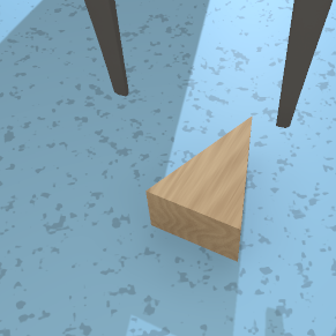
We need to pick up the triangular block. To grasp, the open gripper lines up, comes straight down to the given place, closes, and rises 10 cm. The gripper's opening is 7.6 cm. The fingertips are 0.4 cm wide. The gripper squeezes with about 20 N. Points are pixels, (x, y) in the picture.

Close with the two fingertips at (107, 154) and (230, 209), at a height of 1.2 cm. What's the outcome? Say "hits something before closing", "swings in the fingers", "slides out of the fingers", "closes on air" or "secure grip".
hits something before closing
